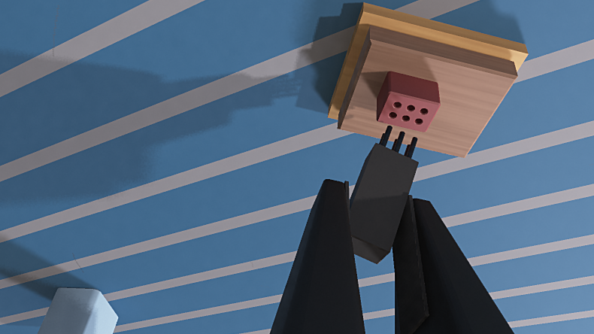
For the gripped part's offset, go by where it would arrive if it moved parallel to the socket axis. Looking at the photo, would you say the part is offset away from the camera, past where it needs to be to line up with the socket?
Yes

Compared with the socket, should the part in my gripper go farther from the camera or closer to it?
It should go closer to the camera.

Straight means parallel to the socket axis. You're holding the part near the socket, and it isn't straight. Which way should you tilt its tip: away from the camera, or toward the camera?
away

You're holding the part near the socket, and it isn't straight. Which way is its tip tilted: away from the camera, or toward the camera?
toward

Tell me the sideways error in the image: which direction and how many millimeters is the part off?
Left, 2 mm

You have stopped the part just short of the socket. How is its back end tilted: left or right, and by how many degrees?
Left, 17°

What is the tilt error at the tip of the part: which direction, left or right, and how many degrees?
Right, 17°

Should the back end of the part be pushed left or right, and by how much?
Right, 17°
